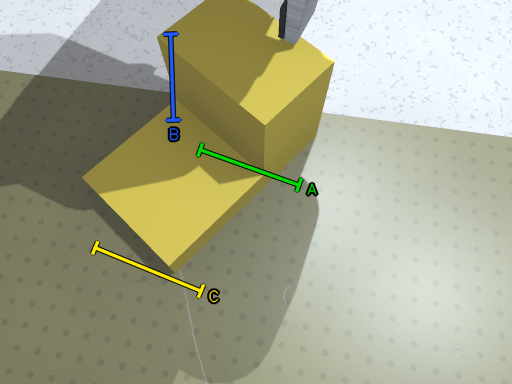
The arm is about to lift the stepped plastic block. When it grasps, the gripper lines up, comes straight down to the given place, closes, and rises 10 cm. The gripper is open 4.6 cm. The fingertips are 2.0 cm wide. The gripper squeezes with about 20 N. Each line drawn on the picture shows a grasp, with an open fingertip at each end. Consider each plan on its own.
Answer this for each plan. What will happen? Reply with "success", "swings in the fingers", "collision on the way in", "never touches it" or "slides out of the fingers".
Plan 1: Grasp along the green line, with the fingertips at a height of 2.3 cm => slides out of the fingers
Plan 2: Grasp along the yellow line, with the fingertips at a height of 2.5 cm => never touches it
